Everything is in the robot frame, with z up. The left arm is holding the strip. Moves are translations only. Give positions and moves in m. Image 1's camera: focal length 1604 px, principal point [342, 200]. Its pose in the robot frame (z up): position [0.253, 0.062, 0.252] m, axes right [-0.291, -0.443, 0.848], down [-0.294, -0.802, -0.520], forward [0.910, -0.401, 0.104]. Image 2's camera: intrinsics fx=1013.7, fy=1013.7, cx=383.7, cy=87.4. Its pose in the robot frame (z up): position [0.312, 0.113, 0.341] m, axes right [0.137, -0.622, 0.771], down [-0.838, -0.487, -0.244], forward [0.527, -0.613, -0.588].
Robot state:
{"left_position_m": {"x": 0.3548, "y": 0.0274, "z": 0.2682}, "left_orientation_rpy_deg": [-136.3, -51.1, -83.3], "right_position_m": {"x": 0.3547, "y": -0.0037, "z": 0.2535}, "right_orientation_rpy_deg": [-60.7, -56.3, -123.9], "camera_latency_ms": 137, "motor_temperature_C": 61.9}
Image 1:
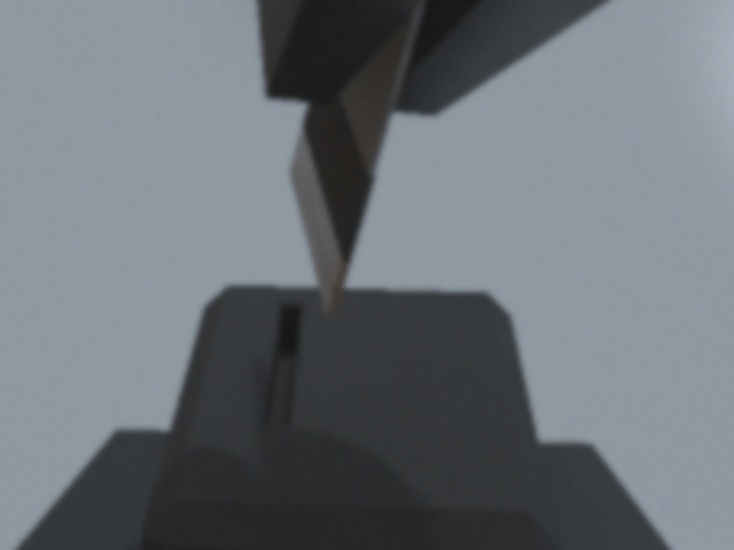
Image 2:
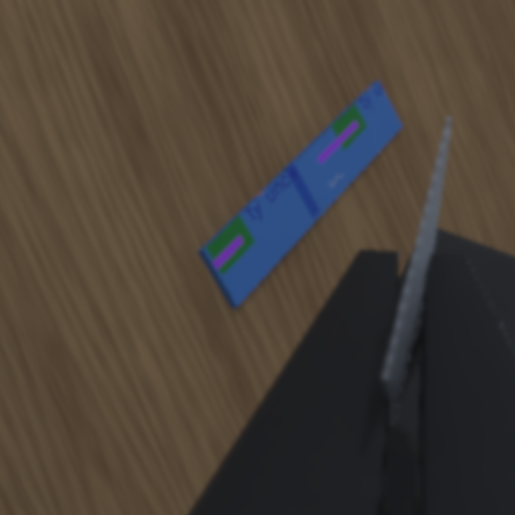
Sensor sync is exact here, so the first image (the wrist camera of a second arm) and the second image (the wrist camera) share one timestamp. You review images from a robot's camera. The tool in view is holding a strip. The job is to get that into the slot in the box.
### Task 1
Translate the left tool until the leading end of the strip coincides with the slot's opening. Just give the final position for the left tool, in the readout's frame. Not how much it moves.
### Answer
{"x": 0.3587, "y": 0.0187, "z": 0.2626}

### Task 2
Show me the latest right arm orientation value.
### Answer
[-60.7, -56.3, -123.9]

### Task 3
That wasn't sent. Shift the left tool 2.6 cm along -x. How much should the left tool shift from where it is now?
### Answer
{"x": -0.0260, "y": 0.0000, "z": 0.0000}
